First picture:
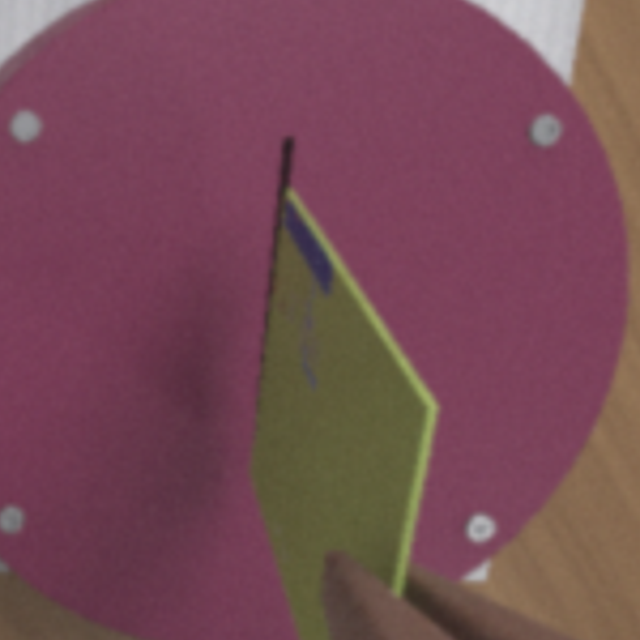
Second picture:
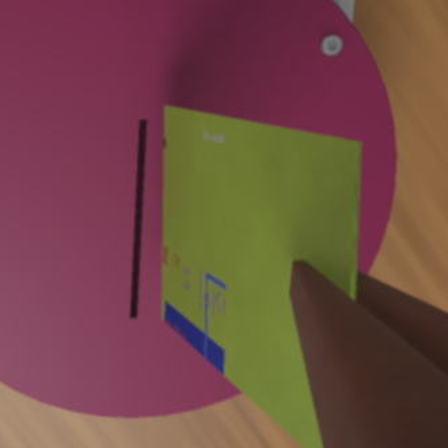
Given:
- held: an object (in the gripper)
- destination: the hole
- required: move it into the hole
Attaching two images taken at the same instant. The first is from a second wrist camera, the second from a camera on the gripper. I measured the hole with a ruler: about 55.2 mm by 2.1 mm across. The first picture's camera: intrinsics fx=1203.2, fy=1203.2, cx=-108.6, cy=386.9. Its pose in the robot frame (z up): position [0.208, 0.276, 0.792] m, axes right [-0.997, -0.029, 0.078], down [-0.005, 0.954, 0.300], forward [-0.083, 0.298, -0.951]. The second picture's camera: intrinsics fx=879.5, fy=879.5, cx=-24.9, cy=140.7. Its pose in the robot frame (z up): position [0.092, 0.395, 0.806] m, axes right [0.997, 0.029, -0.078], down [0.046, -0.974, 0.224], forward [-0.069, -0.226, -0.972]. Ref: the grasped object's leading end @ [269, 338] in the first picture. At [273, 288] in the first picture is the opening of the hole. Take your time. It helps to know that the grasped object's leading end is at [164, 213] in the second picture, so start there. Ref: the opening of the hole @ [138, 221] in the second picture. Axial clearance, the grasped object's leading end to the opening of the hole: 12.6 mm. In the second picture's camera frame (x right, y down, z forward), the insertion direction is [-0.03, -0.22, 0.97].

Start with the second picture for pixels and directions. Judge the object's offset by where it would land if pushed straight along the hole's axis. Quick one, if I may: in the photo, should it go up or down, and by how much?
Down, 6.3 mm

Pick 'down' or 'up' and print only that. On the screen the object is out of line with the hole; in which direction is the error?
up

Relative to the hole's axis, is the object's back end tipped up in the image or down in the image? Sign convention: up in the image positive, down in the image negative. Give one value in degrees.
7

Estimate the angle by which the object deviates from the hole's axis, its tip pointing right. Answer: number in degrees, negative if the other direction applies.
-5
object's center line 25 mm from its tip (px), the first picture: [294, 397]
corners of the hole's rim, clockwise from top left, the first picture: [283, 138], [294, 138], [264, 427], [253, 427]
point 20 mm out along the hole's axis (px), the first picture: [305, 314]
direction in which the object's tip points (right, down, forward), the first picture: [0.12, -0.41, 0.90]
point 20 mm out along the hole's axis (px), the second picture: [155, 247]
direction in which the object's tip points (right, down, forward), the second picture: [-0.12, -0.10, 0.99]
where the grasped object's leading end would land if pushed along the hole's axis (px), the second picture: [152, 198]
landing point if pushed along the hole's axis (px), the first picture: [250, 320]
